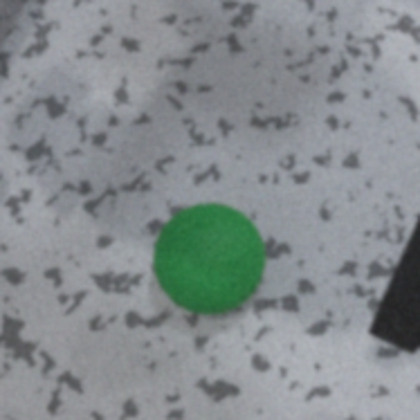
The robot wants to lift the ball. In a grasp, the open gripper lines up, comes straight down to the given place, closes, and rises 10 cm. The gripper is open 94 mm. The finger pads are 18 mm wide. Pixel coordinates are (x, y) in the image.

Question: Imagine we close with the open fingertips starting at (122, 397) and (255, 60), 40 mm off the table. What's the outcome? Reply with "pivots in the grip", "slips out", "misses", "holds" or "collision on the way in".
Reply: misses
